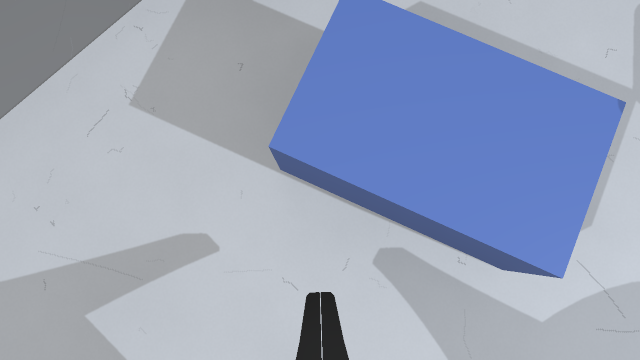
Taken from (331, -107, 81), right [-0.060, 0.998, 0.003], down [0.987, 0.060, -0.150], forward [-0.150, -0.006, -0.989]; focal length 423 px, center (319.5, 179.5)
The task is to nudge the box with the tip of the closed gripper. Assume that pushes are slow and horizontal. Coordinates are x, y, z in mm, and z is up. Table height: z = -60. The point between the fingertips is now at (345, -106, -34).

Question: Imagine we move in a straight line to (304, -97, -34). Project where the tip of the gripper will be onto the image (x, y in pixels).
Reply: (359, 146)

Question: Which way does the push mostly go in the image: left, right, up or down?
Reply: up

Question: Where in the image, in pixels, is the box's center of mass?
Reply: (431, 140)

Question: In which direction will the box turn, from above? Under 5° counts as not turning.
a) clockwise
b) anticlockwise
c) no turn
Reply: a
